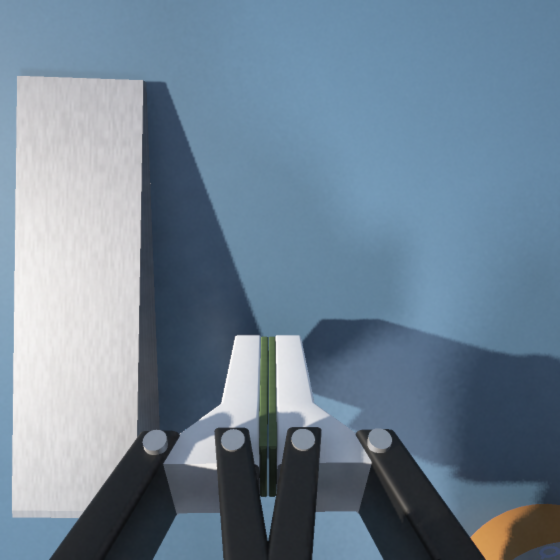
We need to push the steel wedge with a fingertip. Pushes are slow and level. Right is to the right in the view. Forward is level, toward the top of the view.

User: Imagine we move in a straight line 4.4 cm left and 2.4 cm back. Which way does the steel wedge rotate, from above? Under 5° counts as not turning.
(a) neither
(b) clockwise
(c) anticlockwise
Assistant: b

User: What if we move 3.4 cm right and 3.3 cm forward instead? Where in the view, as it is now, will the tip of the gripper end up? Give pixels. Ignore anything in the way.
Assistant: [403, 236]

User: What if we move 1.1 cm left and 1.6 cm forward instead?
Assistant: [225, 305]

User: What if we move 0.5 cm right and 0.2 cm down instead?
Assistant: [286, 358]
